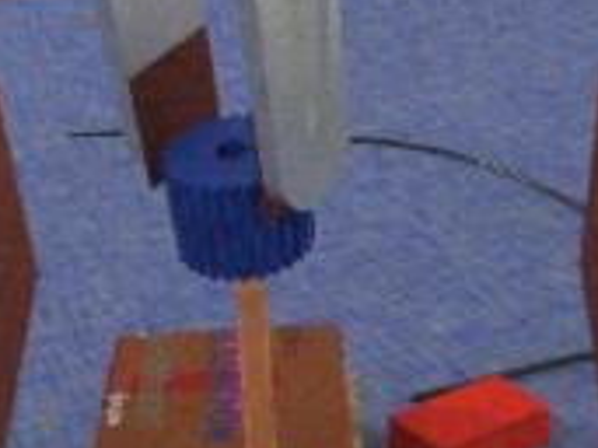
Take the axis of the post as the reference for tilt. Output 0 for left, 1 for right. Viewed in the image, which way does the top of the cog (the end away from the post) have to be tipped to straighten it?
1
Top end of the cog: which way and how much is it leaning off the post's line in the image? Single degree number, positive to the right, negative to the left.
-4.3°
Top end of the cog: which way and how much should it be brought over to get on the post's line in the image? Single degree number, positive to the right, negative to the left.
4.3°
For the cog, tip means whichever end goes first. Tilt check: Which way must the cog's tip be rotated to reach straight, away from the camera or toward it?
The tip must be rotated 11.4° toward the camera.
